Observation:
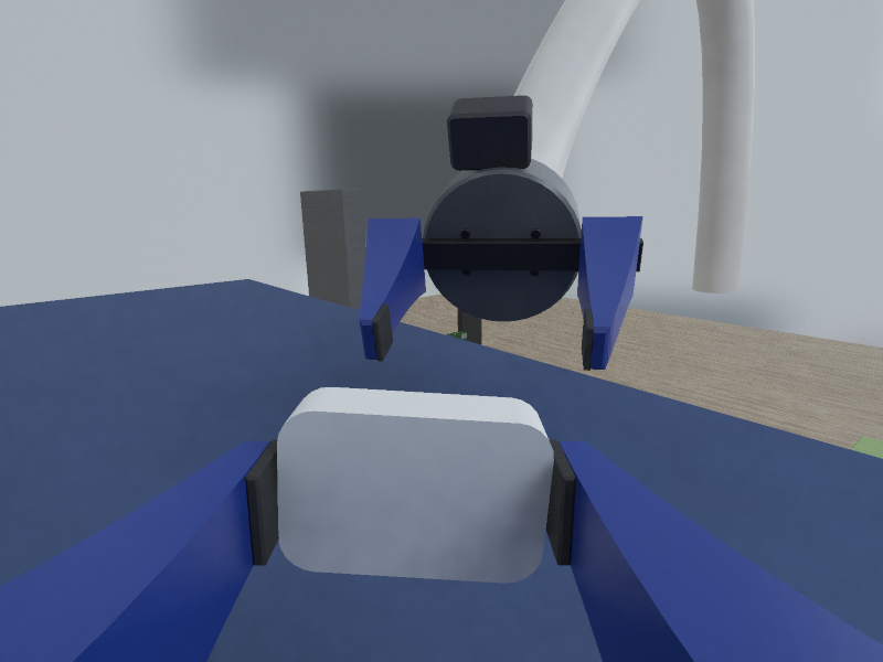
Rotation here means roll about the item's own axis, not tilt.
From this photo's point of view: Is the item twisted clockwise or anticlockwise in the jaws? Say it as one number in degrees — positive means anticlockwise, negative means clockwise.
-3
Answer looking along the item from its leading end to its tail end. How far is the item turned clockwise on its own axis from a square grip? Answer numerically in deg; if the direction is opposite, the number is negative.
-3
